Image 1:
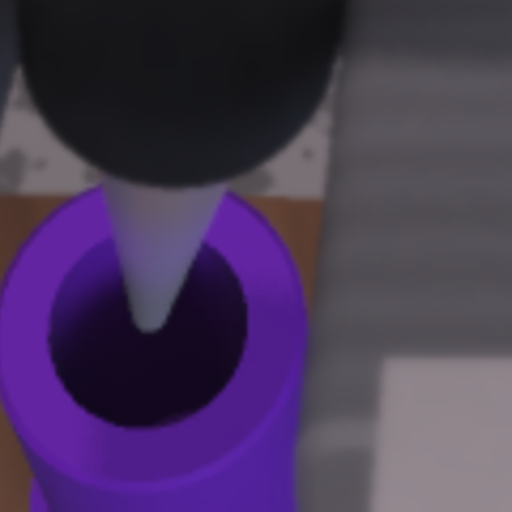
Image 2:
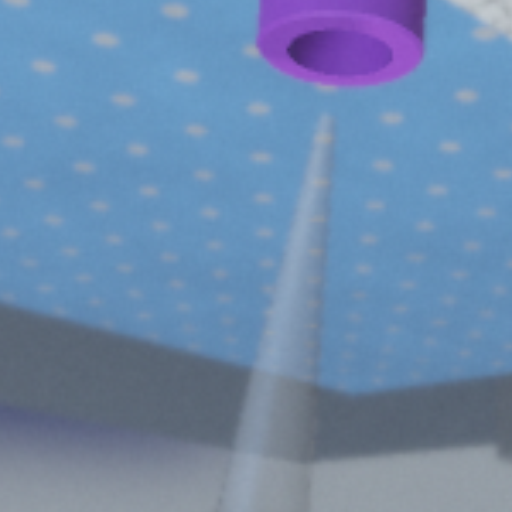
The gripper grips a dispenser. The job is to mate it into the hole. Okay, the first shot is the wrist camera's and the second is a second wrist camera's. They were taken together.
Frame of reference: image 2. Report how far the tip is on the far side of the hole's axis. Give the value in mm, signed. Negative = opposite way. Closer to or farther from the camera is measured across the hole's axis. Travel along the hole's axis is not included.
-1
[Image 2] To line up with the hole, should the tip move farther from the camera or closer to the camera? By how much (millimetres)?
Farther, 1 mm
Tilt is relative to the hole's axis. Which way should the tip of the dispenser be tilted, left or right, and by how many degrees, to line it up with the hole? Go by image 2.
Left, 6 degrees
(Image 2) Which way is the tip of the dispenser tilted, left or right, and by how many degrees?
Right, 6 degrees
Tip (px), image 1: (149, 314)
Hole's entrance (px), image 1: (148, 326)
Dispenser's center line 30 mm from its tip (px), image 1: (172, 99)
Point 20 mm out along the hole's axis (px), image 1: (114, 200)
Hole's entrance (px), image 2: (340, 53)
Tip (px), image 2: (328, 118)
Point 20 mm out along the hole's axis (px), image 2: (328, 264)
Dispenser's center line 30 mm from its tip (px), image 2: (273, 451)
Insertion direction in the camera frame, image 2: [0.04, -0.96, 0.26]
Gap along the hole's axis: 7 mm
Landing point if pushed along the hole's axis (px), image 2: (332, 47)
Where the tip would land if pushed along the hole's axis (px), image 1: (159, 353)
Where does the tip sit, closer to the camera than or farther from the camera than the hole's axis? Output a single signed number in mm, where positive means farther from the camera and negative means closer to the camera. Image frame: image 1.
-1
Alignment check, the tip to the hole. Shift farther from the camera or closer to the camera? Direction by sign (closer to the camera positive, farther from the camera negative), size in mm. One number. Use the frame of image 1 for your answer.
-1
